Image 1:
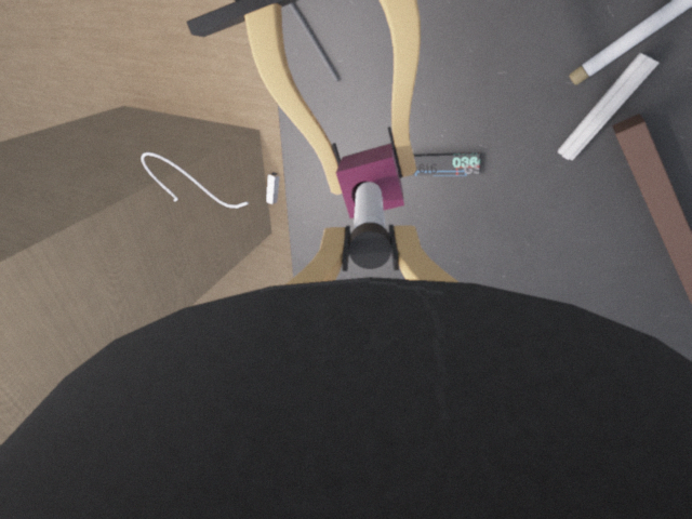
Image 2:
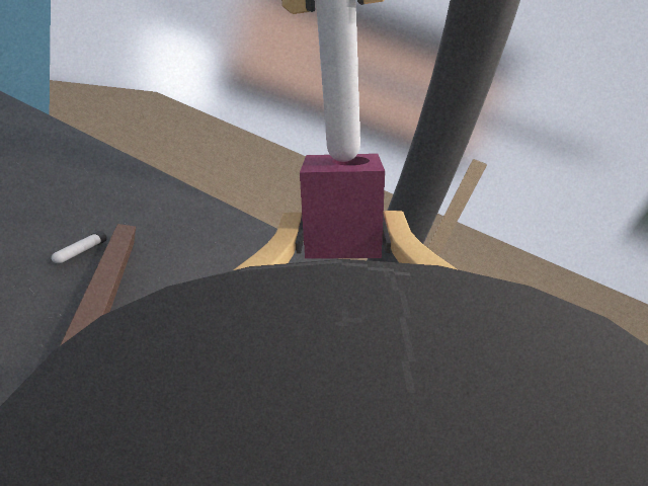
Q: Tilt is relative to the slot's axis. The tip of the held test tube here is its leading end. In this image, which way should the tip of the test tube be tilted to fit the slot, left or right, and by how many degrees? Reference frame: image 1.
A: Right, 3 degrees
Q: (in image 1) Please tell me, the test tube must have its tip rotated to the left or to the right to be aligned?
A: To the right.
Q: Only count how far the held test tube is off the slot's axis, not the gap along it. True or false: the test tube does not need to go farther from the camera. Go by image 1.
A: False
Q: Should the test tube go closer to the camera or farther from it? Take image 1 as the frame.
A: Farther
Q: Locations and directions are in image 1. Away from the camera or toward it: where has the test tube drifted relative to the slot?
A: Toward it
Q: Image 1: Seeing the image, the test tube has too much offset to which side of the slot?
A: The right
